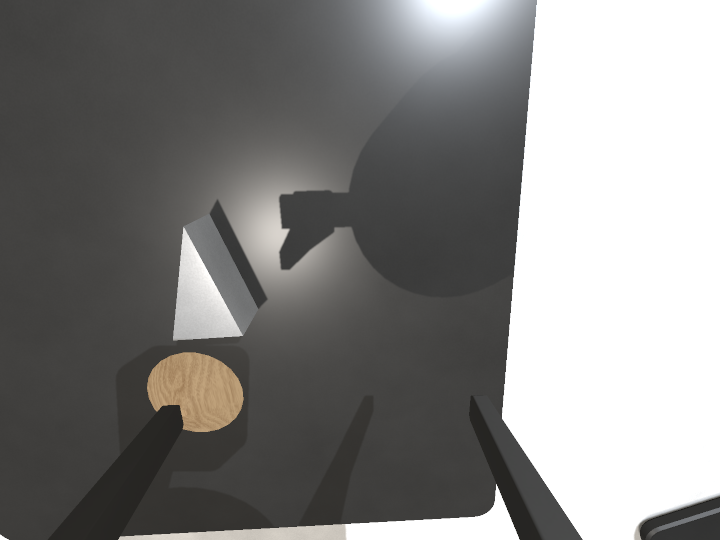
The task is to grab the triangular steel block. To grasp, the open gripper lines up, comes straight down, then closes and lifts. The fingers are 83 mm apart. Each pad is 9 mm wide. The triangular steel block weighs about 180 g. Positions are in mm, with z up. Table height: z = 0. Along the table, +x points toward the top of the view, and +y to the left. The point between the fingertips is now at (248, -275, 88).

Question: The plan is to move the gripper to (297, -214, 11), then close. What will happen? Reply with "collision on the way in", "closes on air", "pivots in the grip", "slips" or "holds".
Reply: closes on air

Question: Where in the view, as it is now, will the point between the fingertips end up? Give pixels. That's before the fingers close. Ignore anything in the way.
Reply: (194, 201)

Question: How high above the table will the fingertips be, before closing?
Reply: 11 mm

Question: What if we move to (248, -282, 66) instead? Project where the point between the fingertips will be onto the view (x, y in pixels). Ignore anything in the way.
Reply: (349, 367)
